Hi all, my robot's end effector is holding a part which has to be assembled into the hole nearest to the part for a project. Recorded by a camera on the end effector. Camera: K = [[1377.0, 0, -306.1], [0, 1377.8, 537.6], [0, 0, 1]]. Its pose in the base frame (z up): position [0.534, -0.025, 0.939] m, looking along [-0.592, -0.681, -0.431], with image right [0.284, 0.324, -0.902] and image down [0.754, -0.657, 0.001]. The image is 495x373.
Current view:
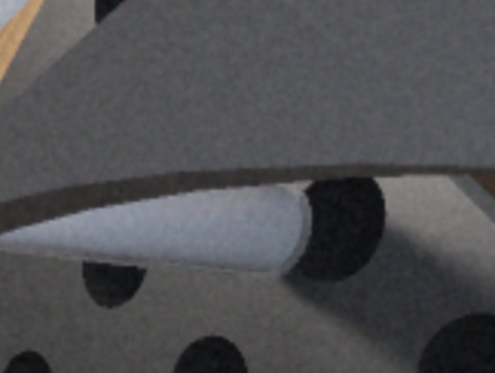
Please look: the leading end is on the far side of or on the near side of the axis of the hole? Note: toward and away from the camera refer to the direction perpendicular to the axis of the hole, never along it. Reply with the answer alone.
far side
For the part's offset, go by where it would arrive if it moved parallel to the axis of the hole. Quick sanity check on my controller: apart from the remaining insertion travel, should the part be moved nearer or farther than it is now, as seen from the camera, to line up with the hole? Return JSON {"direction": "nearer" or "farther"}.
{"direction": "nearer"}
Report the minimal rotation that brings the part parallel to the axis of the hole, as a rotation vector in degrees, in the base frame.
[0, 0, 0]
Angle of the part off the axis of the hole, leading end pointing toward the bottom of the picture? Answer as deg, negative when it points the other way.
+0.2
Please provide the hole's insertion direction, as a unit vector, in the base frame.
[0.00, 0.00, -1.00]
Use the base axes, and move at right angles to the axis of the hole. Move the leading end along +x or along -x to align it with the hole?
+x
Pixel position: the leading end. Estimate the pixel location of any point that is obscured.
[274, 230]
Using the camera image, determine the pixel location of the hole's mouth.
[335, 225]
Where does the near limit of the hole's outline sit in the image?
[383, 231]
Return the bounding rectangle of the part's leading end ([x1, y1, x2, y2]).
[238, 183, 312, 276]
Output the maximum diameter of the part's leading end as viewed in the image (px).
95
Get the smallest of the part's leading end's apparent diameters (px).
70
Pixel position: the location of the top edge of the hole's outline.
[350, 166]
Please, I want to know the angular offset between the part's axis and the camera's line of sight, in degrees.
42.9
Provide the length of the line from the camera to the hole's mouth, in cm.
20.4 cm
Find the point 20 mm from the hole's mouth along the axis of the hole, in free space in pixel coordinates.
[223, 209]
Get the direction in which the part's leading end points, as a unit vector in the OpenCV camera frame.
[0.90, 0.00, 0.43]
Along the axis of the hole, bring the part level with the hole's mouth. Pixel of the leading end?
[295, 233]
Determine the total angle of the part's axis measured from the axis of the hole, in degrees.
0.2
